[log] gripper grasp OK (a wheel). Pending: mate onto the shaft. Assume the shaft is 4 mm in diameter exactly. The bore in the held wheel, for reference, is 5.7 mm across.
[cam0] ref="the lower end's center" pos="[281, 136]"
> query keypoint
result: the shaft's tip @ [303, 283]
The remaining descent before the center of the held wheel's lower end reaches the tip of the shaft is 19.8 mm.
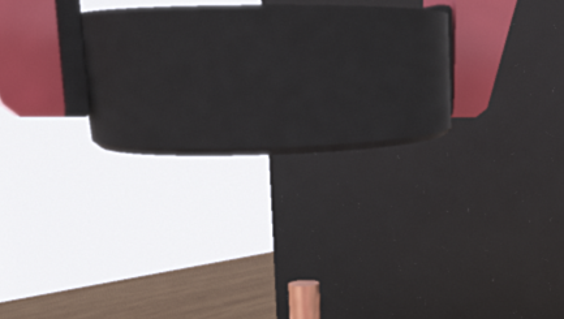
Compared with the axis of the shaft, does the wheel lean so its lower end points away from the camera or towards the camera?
away
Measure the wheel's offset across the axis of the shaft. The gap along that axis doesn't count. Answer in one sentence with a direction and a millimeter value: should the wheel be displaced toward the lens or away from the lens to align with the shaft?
It should be displaced 4.3 mm away from the lens.
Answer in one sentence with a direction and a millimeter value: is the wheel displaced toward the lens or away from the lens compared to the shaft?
It is displaced 4.3 mm toward the lens.
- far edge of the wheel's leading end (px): [281, 124]
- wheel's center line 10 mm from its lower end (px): [274, 54]
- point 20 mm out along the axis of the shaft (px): [297, 134]
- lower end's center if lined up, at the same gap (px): [297, 135]
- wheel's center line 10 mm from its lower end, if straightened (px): [277, 54]
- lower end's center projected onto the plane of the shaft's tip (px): [288, 290]
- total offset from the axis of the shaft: 4.7 mm
